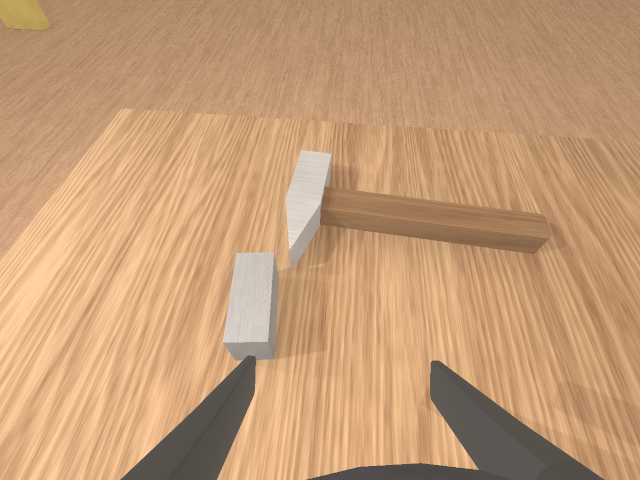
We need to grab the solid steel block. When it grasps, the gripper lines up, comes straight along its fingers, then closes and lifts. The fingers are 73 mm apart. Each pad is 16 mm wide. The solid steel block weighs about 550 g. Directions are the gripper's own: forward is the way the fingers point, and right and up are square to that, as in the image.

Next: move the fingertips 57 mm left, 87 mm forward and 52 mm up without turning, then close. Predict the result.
The fingers miss it, and close on air.
